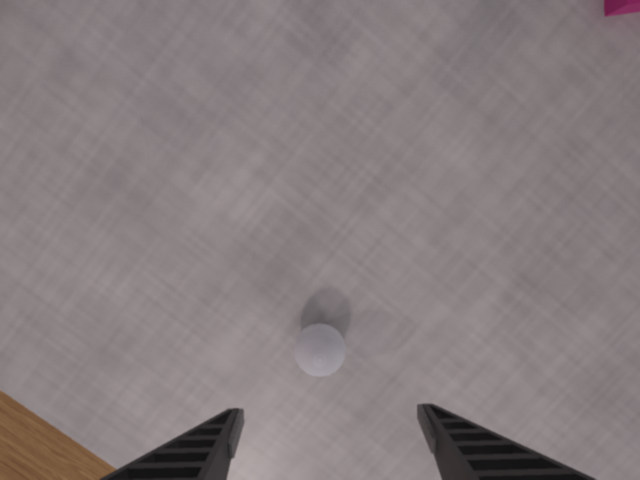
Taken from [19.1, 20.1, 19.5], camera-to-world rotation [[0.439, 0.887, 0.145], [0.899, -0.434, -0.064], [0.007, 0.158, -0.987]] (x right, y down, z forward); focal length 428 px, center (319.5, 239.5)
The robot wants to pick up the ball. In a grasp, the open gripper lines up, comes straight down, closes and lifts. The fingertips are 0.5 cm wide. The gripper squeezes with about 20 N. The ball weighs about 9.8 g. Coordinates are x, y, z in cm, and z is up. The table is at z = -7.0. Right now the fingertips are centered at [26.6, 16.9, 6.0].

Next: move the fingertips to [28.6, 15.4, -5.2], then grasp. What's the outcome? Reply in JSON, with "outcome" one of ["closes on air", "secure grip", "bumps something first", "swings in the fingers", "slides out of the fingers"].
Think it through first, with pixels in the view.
Open fingertips: [268, 349] and [364, 347]
Their height above the table: 1.8 cm
Way in: clear.
The fingers overlap it by 1.4 cm from their tips.
Width at the pads: 3.0 cm
Once gripped, the pads press on it about 10° from head-on.
Weight: about 9.8 g
Center of mass: [319, 349], 0.2 cm horizontally from the middle of where it's gripped
The pads can hold that.
Answer: {"outcome": "secure grip"}

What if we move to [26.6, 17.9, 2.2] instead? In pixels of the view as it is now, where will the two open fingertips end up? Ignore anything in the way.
[278, 356] and [416, 353]

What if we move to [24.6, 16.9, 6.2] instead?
[213, 368] and [393, 363]

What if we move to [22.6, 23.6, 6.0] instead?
[371, 224] and [556, 220]

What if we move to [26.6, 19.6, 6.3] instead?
[313, 388] and [492, 384]

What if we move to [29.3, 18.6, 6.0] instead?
[322, 459] and [491, 455]

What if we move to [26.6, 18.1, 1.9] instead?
[284, 351] and [420, 347]

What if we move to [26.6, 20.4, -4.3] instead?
[327, 289] and [430, 287]
